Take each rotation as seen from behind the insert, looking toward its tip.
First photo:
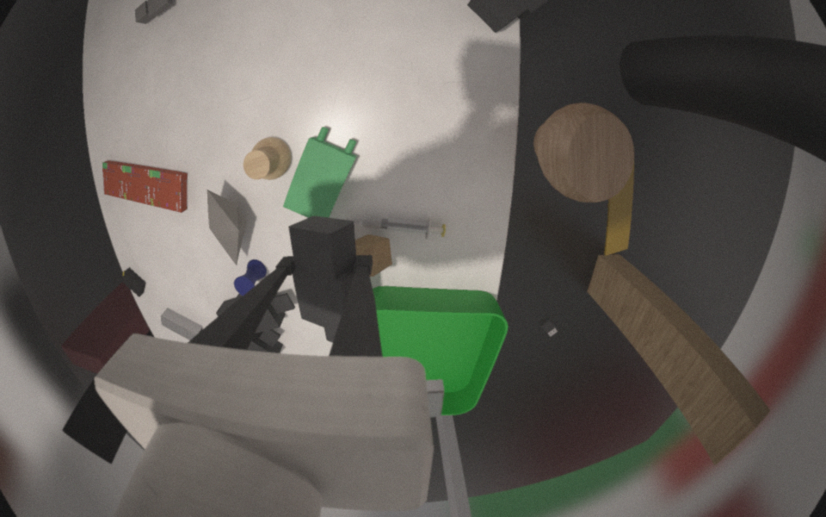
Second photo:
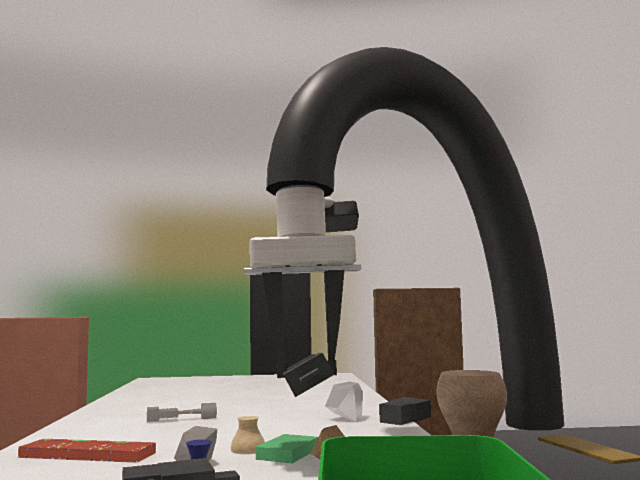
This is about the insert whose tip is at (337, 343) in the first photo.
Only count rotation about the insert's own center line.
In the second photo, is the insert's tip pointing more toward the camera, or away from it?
toward

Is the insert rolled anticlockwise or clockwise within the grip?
clockwise

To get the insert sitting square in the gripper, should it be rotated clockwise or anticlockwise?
anticlockwise
